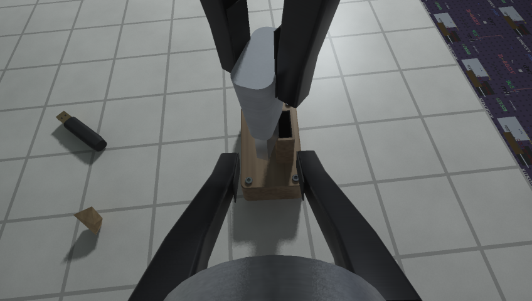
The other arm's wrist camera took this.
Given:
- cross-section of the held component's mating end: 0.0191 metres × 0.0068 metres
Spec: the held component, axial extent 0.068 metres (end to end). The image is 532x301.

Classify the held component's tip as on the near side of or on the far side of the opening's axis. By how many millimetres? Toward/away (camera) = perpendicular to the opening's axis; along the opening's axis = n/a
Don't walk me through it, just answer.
near side, 16.5 mm

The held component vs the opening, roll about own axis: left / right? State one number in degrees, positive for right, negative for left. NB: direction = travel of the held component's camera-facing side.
-22

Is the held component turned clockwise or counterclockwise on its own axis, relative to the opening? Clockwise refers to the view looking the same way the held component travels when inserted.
clockwise

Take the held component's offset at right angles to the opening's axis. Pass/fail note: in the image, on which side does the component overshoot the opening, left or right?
Left

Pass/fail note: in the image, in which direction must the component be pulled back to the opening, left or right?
Right

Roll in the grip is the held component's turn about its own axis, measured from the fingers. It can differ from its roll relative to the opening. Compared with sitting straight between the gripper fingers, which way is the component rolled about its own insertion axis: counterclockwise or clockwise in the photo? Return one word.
counterclockwise

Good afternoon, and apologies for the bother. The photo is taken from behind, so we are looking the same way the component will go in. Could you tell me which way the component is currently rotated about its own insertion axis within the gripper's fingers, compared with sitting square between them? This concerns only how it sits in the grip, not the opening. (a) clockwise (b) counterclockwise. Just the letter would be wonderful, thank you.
b

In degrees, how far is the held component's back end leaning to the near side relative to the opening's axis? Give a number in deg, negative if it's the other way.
0

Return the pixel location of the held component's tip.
(268, 146)

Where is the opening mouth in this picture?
(284, 123)

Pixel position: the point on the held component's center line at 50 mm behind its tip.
(264, 87)

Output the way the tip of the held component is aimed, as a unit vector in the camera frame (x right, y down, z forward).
[0.04, 0.51, 0.86]

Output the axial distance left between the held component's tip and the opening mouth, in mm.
0.4 mm

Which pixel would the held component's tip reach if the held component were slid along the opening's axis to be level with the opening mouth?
(268, 147)
